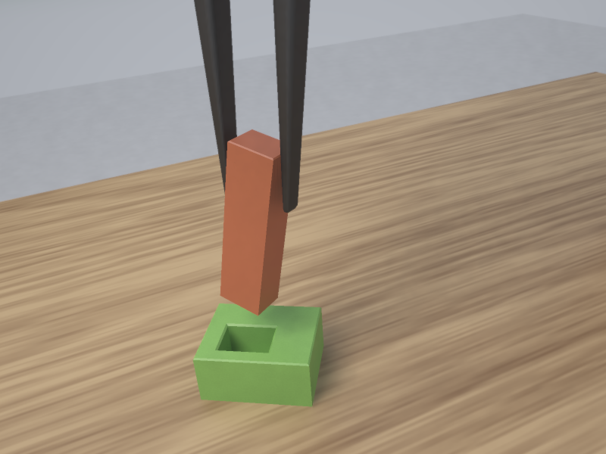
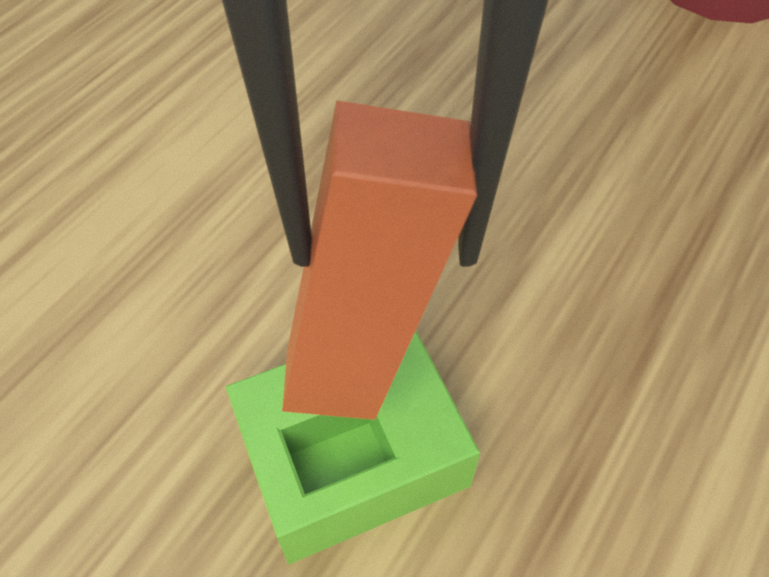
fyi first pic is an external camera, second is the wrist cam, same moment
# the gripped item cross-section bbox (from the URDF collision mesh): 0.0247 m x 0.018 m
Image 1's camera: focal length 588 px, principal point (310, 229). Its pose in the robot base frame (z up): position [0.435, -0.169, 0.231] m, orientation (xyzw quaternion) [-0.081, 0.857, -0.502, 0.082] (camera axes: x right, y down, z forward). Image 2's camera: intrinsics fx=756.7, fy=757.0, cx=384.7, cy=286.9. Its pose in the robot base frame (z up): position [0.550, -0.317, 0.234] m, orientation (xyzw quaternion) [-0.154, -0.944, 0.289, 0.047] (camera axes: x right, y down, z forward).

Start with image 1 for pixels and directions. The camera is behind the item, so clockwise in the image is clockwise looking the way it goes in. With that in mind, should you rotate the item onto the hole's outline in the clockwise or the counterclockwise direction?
Rotate it in the counterclockwise direction.
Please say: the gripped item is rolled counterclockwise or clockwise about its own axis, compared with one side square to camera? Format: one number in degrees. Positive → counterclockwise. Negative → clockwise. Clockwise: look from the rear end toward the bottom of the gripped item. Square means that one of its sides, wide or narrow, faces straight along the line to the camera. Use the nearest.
-33.3
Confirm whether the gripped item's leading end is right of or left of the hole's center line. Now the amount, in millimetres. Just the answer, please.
Right, 4 mm
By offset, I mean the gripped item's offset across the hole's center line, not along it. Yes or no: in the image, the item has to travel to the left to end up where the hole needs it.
Yes
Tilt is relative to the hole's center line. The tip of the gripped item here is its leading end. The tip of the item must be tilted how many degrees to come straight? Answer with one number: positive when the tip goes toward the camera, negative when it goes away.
+7.1°
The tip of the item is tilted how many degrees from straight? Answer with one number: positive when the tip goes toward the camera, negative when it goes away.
-7.1°
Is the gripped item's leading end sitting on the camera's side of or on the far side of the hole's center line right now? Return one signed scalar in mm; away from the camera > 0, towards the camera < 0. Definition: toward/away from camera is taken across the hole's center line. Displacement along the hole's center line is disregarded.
6
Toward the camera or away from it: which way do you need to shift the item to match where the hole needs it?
Toward
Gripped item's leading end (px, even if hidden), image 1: (249, 297)
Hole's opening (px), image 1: (247, 337)
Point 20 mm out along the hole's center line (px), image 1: (243, 307)
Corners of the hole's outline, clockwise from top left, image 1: (227, 324), (275, 326), (268, 351), (217, 349)
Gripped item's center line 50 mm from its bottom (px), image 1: (255, 219)
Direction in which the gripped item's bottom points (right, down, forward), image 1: [-0.12, 0.82, 0.56]
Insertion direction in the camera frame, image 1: [0.06, 0.87, 0.48]
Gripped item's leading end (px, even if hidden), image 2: (330, 385)
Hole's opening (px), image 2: (337, 442)
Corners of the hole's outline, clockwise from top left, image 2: (280, 428), (367, 394), (395, 456), (304, 493)
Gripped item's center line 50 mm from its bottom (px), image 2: (363, 280)
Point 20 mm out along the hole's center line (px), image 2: (333, 412)
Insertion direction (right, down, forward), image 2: [0.00, 0.56, 0.83]
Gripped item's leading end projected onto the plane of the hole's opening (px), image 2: (334, 419)
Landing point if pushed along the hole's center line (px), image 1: (253, 329)
